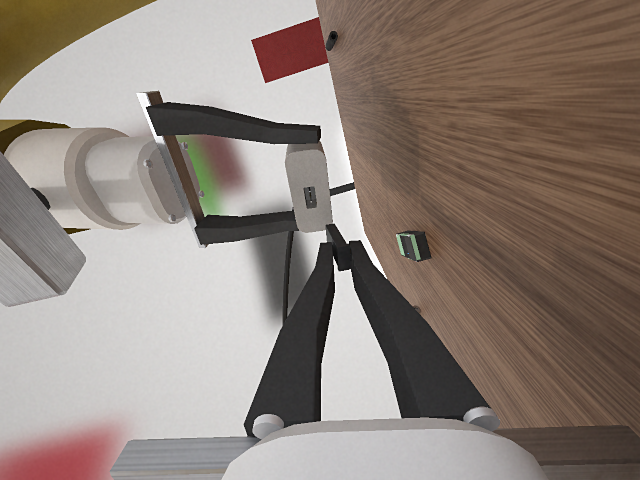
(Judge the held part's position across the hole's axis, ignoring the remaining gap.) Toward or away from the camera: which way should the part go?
Toward the camera
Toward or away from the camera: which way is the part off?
Away from the camera
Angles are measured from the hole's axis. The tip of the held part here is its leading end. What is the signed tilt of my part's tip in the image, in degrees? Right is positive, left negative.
-8°
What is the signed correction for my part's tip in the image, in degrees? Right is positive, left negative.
8°
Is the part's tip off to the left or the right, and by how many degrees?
The left, 8°
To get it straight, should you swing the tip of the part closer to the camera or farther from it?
closer
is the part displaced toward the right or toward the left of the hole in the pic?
toward the right
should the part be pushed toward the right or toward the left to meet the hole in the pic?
toward the left
